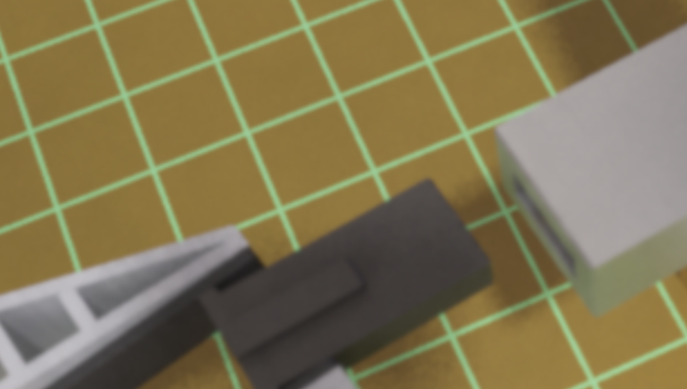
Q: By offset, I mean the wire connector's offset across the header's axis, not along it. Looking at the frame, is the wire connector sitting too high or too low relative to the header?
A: Too high

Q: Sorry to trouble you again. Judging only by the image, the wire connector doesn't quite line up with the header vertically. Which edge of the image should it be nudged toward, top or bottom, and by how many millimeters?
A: Bottom, 4 mm

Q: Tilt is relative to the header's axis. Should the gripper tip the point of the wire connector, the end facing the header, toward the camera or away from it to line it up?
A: Toward the camera

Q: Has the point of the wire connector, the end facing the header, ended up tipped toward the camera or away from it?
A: Away from it

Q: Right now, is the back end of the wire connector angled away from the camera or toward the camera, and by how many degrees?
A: Toward the camera, 2 degrees
